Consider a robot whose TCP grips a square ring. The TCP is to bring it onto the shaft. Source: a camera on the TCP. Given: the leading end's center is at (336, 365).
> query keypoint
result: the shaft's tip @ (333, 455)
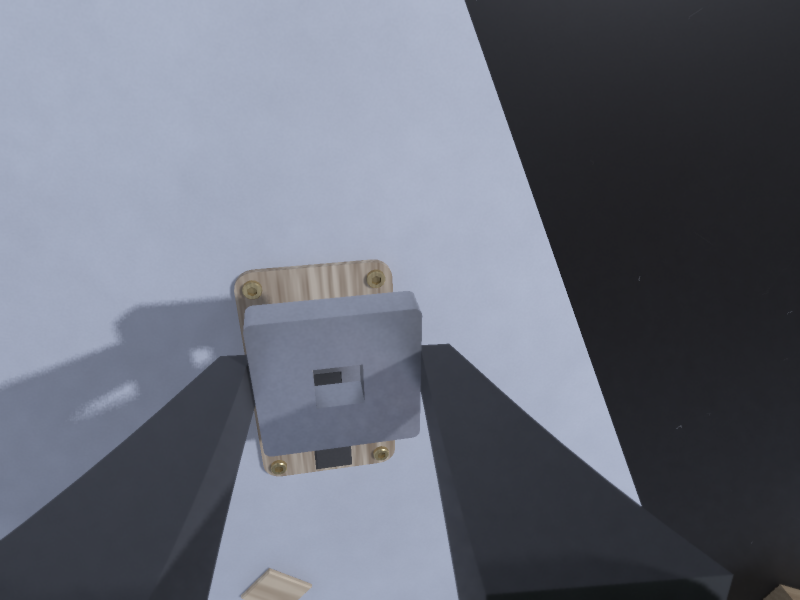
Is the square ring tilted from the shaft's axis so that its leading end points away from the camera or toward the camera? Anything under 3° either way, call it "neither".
neither

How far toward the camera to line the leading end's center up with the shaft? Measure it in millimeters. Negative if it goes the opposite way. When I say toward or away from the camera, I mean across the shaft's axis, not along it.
-38.8

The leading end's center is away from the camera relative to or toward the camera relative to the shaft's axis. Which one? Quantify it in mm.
Toward, 38.8 mm

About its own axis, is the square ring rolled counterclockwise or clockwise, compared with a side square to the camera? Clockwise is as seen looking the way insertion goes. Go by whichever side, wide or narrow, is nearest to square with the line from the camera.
Clockwise

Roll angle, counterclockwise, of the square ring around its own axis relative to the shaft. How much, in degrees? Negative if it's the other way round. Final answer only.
0

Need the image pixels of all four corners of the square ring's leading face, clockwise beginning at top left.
(243, 305), (414, 289), (413, 414), (265, 433)

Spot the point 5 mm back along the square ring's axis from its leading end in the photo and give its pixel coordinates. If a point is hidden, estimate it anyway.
(338, 378)

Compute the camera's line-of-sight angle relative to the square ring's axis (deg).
38°

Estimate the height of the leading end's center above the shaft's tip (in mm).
11.1 mm

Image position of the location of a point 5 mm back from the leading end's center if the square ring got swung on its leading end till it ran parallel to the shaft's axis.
(338, 378)

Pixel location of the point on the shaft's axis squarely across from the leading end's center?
(336, 485)

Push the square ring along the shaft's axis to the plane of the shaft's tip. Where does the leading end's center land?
(332, 339)
